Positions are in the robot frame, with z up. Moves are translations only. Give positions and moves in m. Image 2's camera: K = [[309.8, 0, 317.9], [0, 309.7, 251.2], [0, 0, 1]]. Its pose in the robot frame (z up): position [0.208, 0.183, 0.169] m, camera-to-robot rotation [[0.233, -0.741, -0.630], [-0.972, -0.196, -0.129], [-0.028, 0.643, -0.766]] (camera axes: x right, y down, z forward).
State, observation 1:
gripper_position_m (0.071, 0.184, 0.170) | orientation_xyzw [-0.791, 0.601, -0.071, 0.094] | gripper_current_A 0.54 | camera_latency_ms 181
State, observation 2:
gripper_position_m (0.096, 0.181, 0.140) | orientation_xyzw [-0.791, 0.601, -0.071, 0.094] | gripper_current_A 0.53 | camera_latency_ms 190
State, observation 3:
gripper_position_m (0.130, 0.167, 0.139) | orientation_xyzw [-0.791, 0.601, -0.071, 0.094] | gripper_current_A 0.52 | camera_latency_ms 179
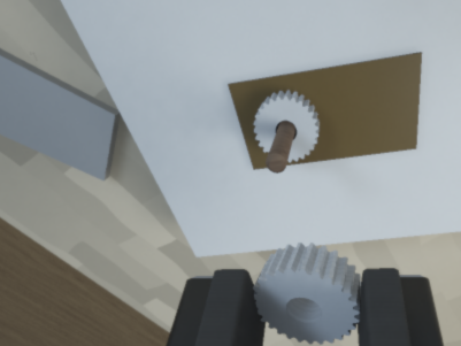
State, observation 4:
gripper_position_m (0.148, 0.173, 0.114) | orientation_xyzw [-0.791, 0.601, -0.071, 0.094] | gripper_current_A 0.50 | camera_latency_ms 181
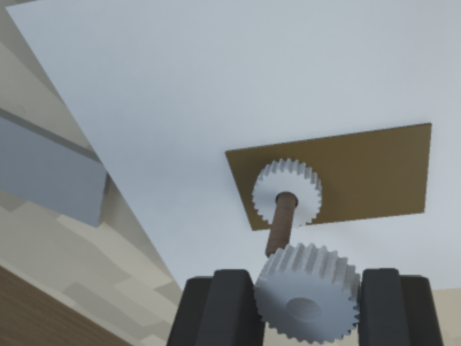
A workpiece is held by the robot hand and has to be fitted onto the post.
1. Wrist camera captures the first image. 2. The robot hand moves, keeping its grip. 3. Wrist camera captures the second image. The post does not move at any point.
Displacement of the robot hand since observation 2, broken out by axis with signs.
(0.052, -0.008, -0.026)
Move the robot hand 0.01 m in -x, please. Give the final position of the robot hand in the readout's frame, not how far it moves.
(0.138, 0.173, 0.114)
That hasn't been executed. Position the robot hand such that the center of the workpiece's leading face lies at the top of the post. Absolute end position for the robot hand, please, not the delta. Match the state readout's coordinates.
(0.142, 0.184, 0.099)
